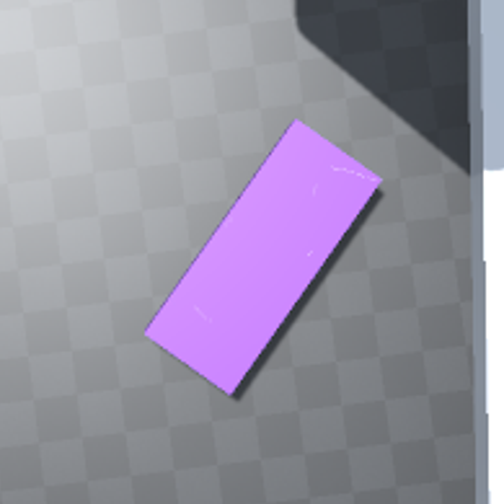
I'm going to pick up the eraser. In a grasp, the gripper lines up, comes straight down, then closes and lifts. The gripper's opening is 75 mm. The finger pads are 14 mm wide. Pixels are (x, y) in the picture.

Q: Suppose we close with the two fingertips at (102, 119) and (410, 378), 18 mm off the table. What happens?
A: The fingers miss it, and close on air.
